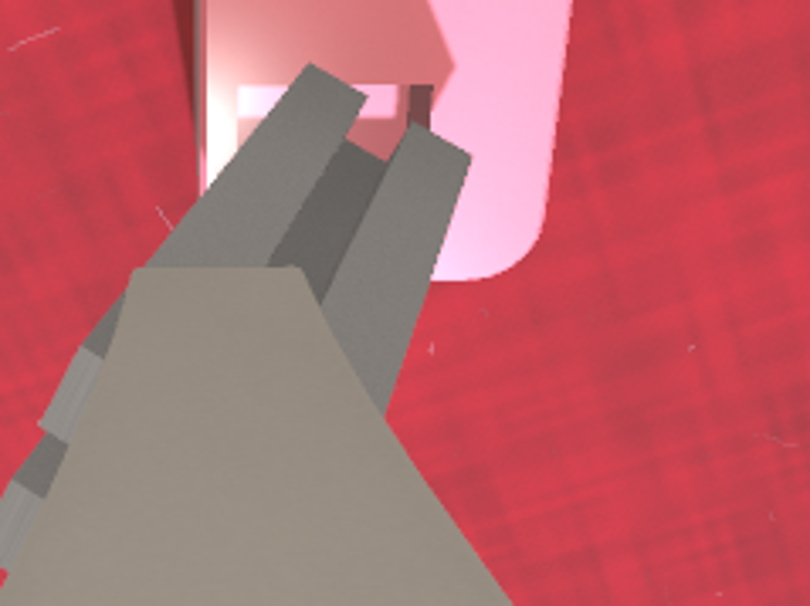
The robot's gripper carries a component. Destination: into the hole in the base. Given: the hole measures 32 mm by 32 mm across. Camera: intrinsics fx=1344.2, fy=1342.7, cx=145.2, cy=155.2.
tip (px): [346, 181]
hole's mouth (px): [331, 172]
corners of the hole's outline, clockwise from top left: [238, 86], [433, 84], [419, 253], [235, 255]
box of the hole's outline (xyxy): [235, 84, 433, 255]
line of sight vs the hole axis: 27.3 deg
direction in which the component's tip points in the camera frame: [0.33, -0.34, 0.88]
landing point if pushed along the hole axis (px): [342, 166]
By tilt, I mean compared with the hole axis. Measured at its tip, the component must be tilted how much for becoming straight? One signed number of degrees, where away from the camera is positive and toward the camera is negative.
-10.0°
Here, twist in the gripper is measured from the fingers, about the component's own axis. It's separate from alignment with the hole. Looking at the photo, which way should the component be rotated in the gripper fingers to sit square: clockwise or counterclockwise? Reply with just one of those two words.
counterclockwise
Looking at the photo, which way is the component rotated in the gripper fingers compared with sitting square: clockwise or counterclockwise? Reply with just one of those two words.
clockwise
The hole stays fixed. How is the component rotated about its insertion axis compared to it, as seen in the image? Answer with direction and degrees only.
clockwise 25.1 degrees
